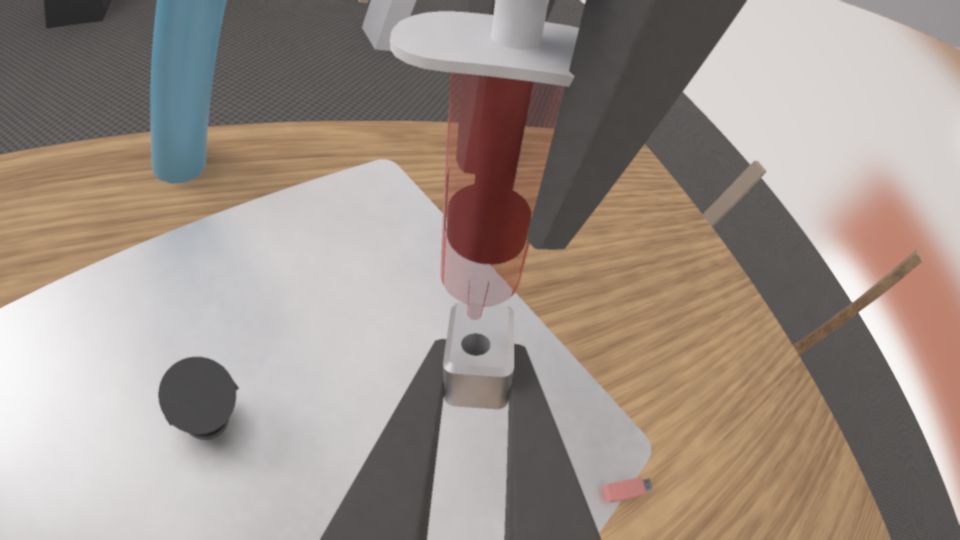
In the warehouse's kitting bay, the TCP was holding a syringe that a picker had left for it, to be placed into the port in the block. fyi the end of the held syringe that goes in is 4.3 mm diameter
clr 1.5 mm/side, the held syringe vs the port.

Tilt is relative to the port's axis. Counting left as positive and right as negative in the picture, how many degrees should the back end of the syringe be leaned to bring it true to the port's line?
3°
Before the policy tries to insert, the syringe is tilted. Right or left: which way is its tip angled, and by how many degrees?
Left, 3 degrees
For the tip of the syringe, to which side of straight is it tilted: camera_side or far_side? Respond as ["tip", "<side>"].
["tip", "far_side"]
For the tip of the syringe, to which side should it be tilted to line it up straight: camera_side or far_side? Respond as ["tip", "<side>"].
["tip", "camera_side"]
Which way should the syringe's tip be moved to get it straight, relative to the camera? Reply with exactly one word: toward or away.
toward
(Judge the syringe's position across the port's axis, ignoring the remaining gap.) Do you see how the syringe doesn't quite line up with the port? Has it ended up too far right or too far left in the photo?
It's ended up too far left.
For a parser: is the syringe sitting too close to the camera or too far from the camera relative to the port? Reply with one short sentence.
It is too far from the camera.
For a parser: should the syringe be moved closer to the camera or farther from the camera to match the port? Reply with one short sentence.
It should be moved closer to the camera.
